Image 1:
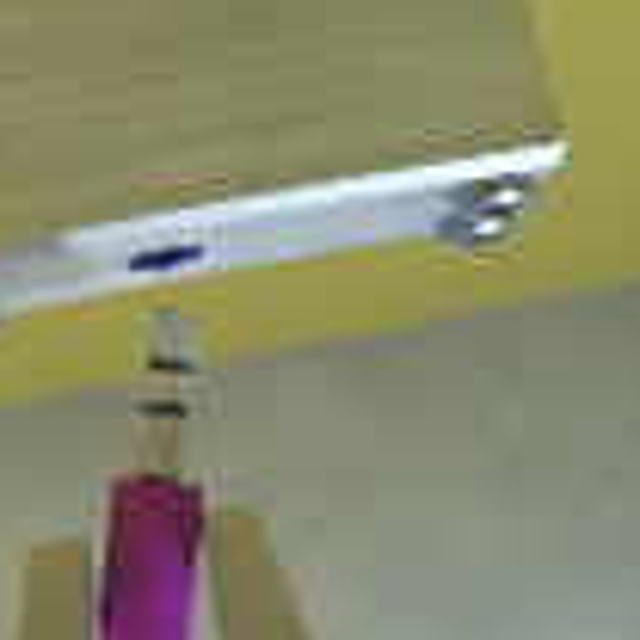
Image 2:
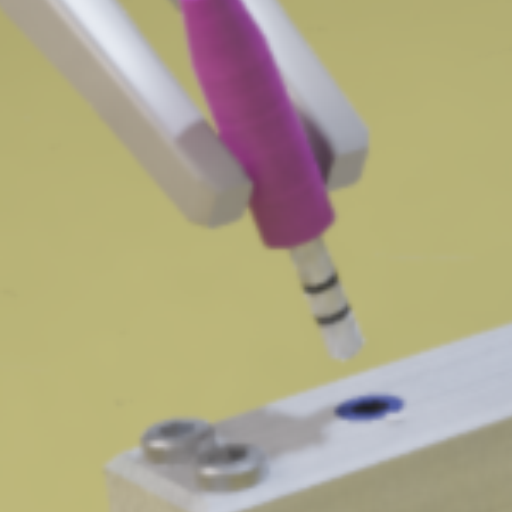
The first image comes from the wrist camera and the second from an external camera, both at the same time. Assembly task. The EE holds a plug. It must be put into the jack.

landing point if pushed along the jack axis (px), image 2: (353, 402)
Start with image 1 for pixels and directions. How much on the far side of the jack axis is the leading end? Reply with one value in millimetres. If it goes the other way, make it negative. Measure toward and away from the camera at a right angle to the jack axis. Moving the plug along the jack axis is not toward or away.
-2.6
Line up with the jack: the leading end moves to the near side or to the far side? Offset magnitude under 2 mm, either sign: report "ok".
far side
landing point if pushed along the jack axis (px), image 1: (161, 250)
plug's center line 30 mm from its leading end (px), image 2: (241, 81)
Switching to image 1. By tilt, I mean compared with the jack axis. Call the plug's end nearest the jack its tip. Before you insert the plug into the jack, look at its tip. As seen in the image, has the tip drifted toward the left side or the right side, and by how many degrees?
The right side, 16 degrees
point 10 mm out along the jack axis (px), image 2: (358, 308)
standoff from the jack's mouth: 5.1 mm
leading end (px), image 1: (173, 311)
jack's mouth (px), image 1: (164, 257)
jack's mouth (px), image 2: (369, 407)
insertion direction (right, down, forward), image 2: [0.09, 0.98, 0.20]
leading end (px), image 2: (347, 351)
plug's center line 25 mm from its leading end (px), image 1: (144, 622)
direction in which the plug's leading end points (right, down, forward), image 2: [0.31, 0.88, 0.35]
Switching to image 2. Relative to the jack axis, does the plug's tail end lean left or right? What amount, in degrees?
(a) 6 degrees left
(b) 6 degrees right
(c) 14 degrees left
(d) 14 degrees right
c
